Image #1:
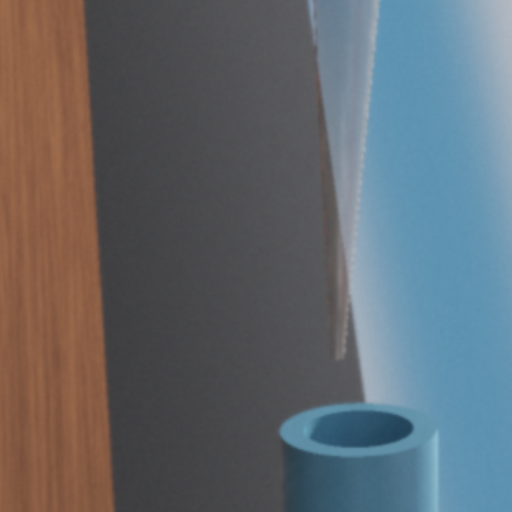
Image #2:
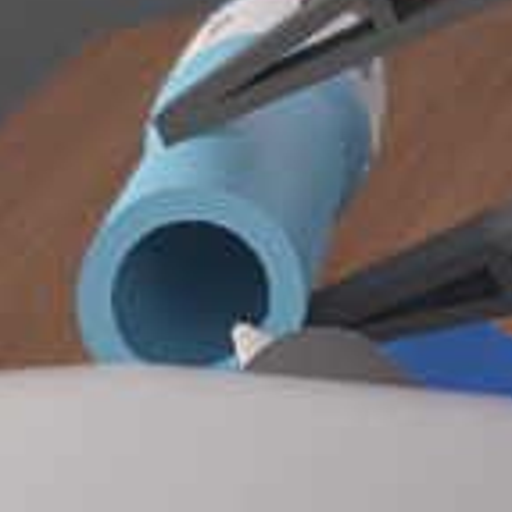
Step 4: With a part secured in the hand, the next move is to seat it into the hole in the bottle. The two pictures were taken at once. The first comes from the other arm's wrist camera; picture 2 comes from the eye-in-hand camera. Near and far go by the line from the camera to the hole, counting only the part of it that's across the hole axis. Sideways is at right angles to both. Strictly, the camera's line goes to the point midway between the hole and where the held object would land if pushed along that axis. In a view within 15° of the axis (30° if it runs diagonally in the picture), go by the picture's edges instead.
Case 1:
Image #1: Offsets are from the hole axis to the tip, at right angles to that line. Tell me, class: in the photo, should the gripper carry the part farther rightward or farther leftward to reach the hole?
It should carry it farther rightward.
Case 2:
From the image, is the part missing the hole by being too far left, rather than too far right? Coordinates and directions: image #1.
Yes
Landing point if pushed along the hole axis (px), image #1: (338, 442)
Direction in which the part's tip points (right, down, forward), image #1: [-0.04, 0.94, 0.34]
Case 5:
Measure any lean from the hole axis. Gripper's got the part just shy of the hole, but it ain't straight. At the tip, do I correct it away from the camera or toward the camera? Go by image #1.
Toward
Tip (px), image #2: (242, 332)
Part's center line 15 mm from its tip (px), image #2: (262, 357)
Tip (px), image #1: (337, 356)
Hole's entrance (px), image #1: (358, 428)
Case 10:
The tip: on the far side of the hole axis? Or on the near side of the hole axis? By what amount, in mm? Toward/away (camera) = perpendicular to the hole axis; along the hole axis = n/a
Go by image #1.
4.8 mm to the near side
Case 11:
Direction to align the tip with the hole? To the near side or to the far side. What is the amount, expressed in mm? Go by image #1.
4.8 mm to the far side
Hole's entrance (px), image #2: (191, 298)
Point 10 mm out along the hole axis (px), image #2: (175, 333)
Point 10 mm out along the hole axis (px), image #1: (357, 348)
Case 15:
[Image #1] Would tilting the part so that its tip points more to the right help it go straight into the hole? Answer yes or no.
yes
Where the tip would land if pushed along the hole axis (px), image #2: (255, 296)
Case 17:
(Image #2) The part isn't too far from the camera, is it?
No, it isn't.
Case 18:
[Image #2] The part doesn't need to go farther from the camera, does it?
Yes, it does.
